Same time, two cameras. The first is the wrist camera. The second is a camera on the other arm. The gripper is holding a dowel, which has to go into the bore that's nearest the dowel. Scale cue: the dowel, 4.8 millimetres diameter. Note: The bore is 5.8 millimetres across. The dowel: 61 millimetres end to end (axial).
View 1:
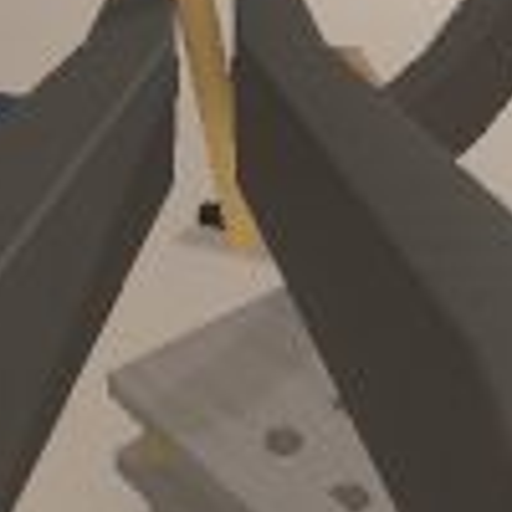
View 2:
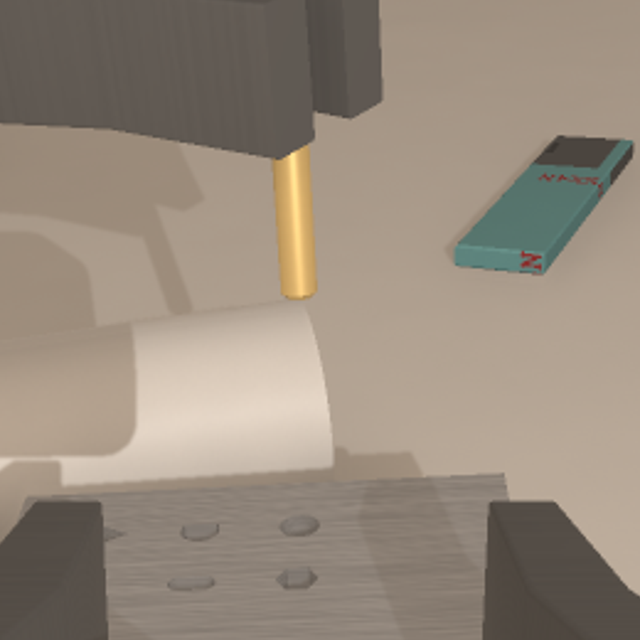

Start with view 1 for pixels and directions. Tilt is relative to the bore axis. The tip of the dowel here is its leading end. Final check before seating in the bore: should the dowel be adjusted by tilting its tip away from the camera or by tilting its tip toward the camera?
It should be adjusted by tilting its tip 5° toward the camera.

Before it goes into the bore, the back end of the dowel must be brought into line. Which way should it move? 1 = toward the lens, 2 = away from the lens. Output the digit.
2

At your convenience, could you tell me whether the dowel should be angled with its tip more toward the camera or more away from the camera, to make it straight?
Toward

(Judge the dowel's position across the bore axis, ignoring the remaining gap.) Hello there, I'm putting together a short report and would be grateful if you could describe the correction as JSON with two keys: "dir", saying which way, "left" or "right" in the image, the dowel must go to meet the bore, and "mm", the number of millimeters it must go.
{"dir": "right", "mm": 3.8}

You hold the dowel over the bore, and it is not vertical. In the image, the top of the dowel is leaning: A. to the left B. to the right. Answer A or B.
A

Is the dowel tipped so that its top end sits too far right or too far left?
left
